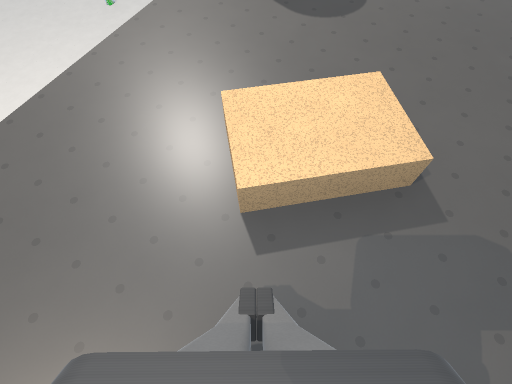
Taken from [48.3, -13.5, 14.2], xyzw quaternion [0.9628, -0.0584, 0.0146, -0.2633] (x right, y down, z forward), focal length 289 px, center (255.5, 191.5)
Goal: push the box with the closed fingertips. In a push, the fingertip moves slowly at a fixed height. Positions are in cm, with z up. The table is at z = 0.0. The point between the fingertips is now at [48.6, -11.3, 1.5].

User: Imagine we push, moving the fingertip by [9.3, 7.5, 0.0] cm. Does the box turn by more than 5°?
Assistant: Yes
